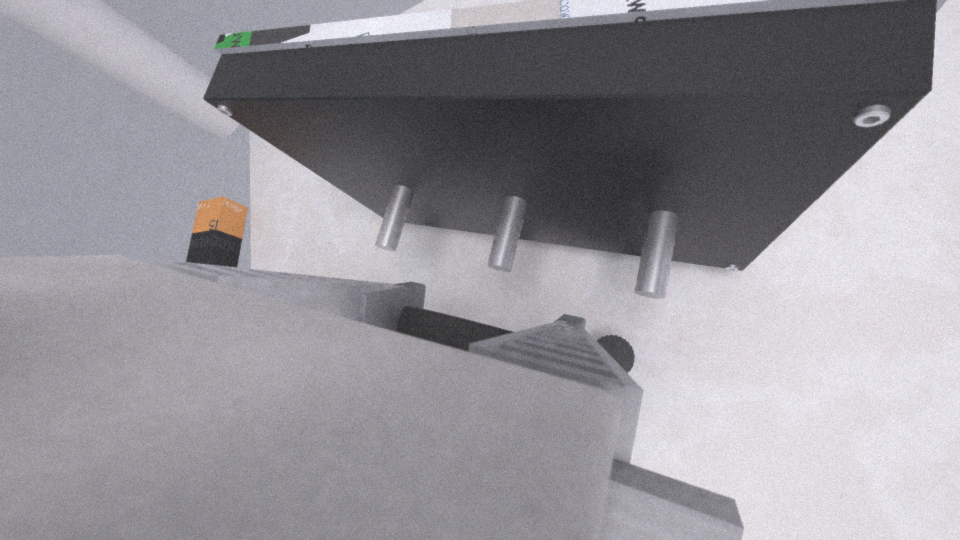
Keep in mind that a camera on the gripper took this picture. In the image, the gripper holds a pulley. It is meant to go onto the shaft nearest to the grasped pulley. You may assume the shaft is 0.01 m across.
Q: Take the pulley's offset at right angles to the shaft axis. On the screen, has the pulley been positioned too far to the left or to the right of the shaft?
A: It has been positioned too far to the left.

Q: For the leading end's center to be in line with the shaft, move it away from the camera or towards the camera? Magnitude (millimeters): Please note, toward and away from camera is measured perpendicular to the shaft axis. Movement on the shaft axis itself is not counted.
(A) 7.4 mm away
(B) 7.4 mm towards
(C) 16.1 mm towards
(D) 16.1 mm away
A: D

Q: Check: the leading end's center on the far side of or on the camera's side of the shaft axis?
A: camera's side

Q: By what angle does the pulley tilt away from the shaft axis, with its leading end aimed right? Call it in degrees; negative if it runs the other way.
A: 0

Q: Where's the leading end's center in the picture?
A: (478, 325)

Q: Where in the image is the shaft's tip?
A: (499, 268)

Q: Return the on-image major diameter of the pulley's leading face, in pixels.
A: 156

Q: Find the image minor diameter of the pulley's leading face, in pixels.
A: 6

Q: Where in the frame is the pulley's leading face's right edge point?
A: (553, 345)

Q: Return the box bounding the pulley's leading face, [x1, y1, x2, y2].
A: [403, 305, 555, 345]

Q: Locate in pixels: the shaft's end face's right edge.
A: (511, 271)

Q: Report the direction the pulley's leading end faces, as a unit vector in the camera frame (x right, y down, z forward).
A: [0.25, -0.95, 0.17]

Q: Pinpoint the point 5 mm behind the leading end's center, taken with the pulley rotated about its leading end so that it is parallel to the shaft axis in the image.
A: (475, 339)
